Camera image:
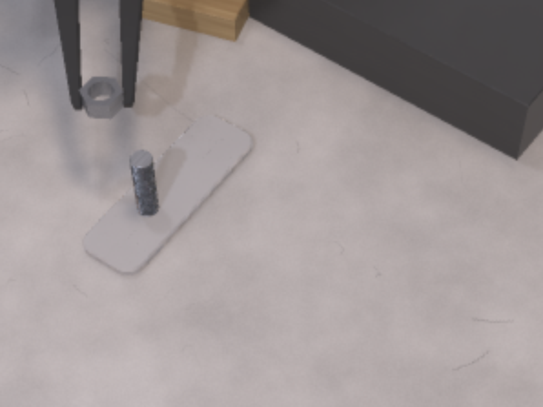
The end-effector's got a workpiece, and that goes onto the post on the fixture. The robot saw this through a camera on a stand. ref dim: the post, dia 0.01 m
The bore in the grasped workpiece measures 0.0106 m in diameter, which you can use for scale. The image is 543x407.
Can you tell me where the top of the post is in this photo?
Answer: [141, 158]
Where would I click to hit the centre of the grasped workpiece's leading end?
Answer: [103, 104]
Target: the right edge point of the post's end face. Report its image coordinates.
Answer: [152, 156]
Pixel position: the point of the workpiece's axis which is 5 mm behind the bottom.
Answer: [101, 96]
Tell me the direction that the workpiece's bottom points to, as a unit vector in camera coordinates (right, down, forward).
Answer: [0.01, 0.59, 0.81]
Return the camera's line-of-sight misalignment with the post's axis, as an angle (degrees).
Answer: 40 degrees
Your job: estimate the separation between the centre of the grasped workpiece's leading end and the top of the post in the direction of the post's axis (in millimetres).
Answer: 7.3 mm
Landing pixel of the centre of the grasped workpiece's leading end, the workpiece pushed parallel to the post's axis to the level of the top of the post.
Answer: [105, 116]
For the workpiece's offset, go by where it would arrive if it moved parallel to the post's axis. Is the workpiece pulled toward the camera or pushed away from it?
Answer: pushed
